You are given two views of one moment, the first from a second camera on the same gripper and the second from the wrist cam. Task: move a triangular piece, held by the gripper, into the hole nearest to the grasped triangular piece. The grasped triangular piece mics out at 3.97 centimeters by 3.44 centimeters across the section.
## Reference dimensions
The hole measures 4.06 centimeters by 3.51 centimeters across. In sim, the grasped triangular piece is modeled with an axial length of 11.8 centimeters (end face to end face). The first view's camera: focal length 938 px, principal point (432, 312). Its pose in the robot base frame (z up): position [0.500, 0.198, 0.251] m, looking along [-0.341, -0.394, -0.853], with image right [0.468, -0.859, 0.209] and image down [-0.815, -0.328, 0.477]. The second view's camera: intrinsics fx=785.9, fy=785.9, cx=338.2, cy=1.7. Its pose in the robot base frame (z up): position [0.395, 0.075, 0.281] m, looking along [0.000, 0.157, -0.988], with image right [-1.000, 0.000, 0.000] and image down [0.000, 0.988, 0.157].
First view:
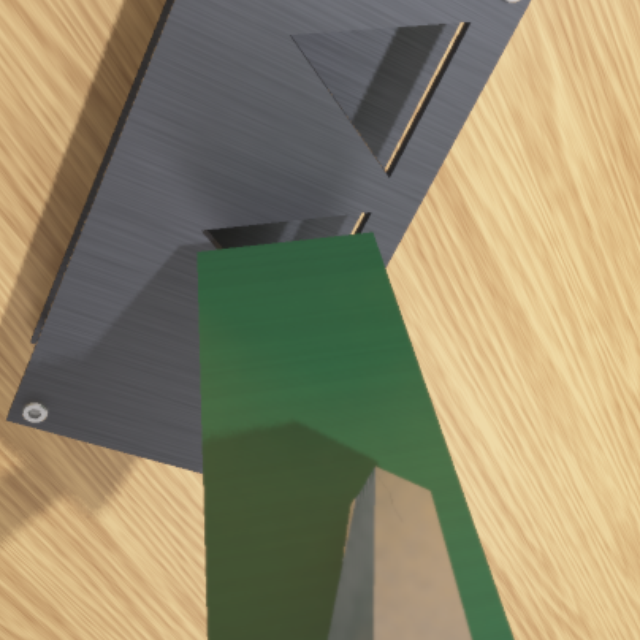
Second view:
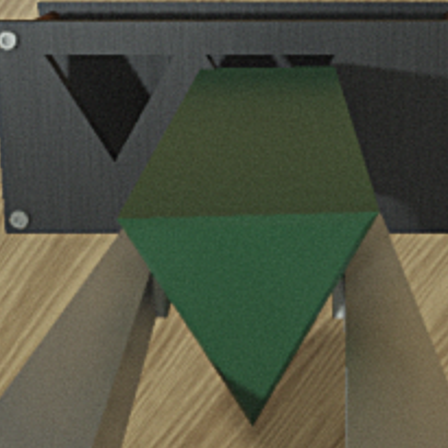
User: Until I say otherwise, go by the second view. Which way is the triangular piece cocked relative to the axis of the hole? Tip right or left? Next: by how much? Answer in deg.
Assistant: 3° left
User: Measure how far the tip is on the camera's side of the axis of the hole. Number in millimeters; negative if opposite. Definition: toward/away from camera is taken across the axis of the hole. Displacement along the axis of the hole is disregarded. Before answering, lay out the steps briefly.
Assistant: The second view: tip at (268, 104), hole at (271, 90)
The first view: tip at (290, 282), hole at (292, 265)
Let g be the gap along the axis, d the offset away from the second view's camera, and s the offset to the right in the second view
s ≈ 0.4 mm
In the second view it looks 4.1 mm out along the axis: 0.28 g + 0.96 d = 4.1
In the first view it looks 3.8 mm out along the axis: 0.44 g - 0.7 d + 0.56 s = 3.8
Solving: g = 10.2 mm, d = 1.3 mm
So: -1.3
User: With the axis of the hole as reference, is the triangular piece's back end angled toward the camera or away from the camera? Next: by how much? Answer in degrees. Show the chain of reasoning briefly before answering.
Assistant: If it were straight, the triangular piece would be seen about 17° from end-on
It's seen about 14° from end-on
Its back end leans 17 - 14 = 3° toward the camera, so its tip points away from the camera
So: 3° toward
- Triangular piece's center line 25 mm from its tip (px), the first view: (301, 342)
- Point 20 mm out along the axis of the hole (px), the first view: (299, 303)
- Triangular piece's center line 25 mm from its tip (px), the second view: (266, 126)
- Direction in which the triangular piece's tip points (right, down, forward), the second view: [-0.07, -0.11, 0.99]
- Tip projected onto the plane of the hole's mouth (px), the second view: (271, 95)
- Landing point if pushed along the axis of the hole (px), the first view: (287, 263)
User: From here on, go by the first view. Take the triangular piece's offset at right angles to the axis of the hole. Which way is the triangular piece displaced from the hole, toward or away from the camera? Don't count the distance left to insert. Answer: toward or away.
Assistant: toward
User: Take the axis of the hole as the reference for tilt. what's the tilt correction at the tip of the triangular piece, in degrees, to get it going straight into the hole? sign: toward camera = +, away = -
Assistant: -5°
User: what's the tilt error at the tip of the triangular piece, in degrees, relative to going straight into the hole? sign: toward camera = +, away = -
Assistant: +5°
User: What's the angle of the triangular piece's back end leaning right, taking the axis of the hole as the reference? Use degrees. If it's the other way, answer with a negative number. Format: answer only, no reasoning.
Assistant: 0
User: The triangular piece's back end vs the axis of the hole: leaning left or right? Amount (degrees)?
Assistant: 0°
